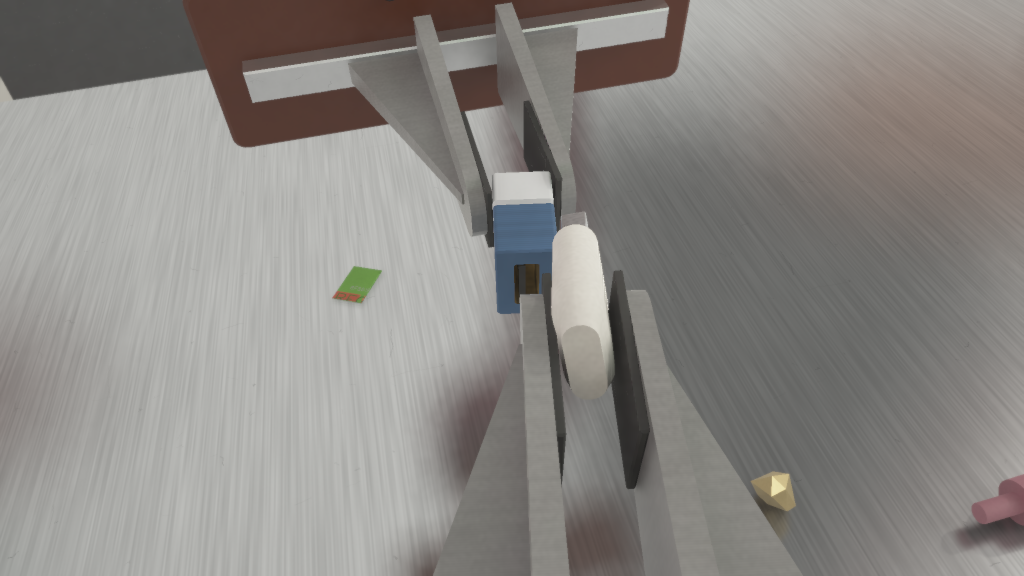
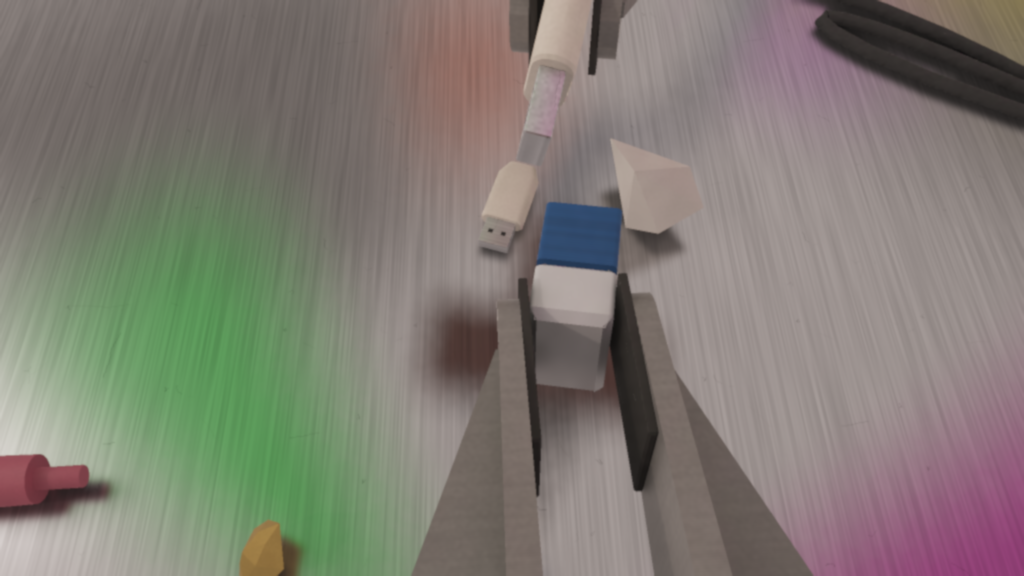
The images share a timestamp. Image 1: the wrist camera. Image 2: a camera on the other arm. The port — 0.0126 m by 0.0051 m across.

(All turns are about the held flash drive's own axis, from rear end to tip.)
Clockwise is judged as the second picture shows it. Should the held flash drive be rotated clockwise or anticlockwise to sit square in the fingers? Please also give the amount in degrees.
Anticlockwise, 10 deg

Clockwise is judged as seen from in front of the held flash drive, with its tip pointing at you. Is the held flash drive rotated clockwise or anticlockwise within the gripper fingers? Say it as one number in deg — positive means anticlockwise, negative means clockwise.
-10
